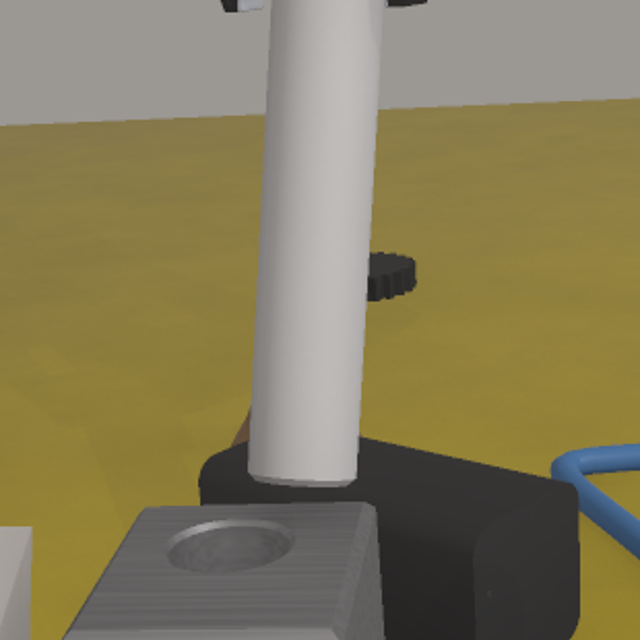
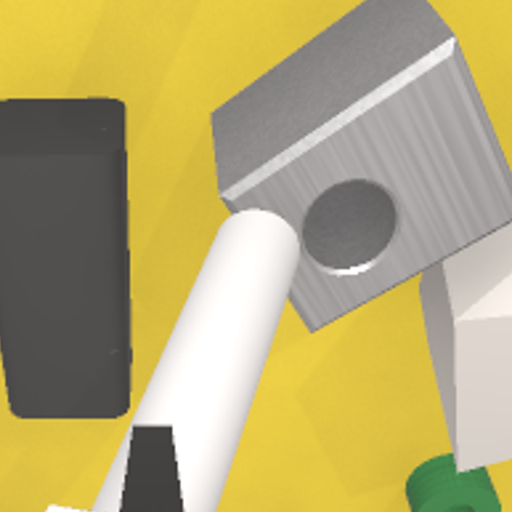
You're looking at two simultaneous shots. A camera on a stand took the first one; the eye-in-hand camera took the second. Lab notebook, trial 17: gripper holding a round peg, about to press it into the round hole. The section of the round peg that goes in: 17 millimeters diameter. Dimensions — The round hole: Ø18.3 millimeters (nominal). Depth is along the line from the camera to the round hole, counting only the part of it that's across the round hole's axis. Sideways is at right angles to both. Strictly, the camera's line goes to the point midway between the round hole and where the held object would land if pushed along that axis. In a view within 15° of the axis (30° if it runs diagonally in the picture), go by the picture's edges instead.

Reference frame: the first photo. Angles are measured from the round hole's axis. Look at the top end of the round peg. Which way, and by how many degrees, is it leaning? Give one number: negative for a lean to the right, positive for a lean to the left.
-8°

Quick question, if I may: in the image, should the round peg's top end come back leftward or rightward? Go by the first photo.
It should come back 8° leftward.

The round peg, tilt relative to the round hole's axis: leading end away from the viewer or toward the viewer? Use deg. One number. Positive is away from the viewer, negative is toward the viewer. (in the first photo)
-15

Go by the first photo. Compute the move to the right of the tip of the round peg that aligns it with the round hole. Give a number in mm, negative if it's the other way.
-12

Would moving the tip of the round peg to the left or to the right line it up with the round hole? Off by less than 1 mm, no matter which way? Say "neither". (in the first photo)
left

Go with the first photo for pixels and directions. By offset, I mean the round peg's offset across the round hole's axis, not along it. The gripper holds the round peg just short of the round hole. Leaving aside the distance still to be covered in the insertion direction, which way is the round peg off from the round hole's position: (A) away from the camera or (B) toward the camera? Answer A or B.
A

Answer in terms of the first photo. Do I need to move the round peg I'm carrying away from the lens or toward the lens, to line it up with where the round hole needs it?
I need to move it toward the lens.

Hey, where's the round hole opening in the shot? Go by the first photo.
(228, 544)

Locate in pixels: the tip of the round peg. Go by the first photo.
(301, 481)

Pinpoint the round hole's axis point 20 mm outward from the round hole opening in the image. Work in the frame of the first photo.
(215, 417)

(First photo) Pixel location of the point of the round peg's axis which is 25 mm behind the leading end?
(310, 321)

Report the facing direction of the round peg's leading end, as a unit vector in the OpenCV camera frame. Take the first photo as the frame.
[-0.05, 0.99, 0.11]

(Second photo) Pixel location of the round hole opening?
(349, 229)

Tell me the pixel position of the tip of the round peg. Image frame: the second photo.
(258, 247)

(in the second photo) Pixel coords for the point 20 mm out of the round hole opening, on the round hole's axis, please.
(367, 281)

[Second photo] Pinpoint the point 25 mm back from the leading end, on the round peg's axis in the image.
(228, 323)

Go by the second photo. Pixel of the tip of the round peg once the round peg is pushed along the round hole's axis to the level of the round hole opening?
(256, 238)

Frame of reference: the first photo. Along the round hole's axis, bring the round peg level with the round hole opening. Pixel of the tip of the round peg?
(303, 503)
